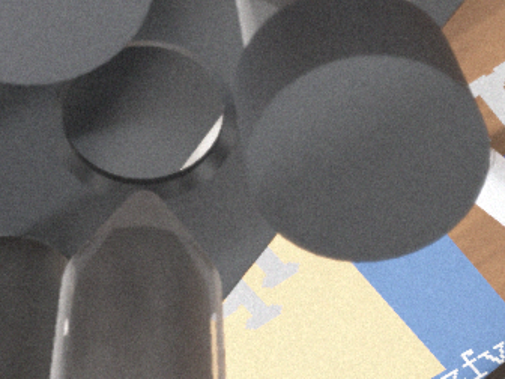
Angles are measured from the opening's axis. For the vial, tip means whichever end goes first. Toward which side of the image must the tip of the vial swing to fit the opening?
Left
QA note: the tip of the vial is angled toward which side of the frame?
Right
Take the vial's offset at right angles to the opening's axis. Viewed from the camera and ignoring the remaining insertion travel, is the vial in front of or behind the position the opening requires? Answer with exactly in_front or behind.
behind
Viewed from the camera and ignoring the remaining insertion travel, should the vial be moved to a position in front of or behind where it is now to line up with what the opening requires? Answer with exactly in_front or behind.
in_front
